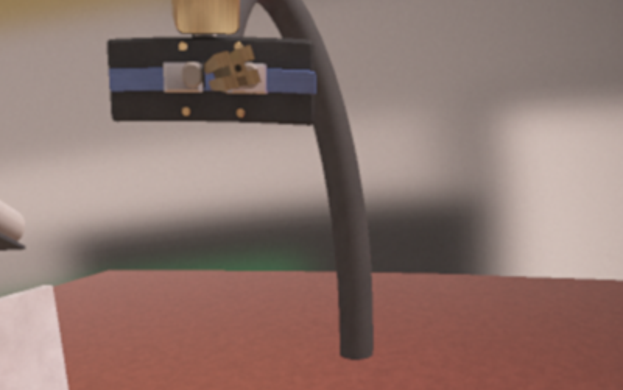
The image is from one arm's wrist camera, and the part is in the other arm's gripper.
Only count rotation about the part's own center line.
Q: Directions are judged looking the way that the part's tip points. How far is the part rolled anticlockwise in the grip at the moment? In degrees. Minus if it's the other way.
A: -15.5
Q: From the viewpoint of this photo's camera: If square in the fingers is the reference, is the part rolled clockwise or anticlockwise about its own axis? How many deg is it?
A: anticlockwise, 15.5 deg
